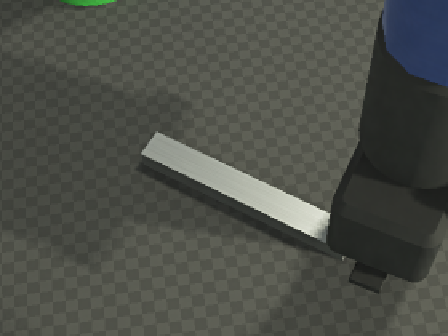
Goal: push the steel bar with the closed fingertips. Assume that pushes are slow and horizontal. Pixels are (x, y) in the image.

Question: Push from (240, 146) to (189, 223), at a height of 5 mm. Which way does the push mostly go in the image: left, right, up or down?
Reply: down

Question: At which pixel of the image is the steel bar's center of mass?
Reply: (247, 194)

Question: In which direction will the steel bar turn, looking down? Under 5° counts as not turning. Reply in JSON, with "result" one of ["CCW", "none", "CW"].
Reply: {"result": "CCW"}
